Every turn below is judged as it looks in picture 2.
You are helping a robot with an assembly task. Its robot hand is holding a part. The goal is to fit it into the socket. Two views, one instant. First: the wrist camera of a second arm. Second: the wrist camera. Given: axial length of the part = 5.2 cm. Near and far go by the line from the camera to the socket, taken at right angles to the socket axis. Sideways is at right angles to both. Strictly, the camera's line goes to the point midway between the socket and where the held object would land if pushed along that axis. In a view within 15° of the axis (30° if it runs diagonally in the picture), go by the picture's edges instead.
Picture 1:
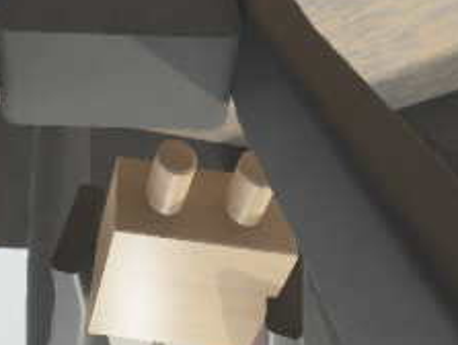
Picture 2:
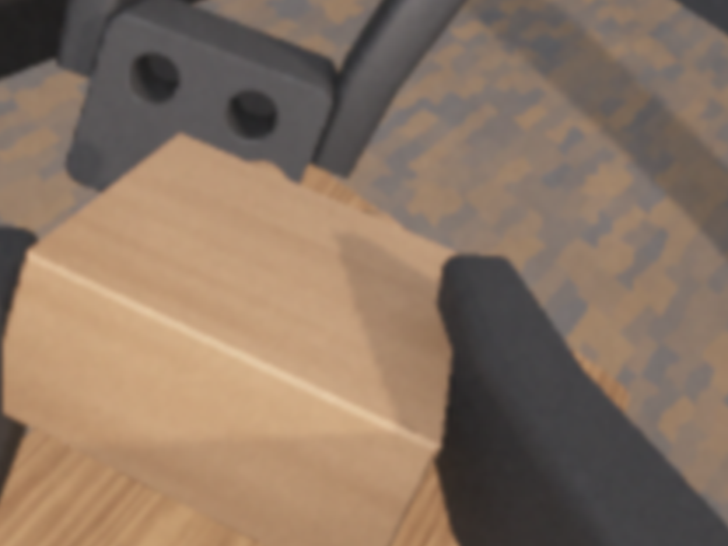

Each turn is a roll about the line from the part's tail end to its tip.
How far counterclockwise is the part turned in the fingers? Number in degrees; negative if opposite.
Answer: -15.8
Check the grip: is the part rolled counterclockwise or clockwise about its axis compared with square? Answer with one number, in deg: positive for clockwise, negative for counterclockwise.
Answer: 15.8
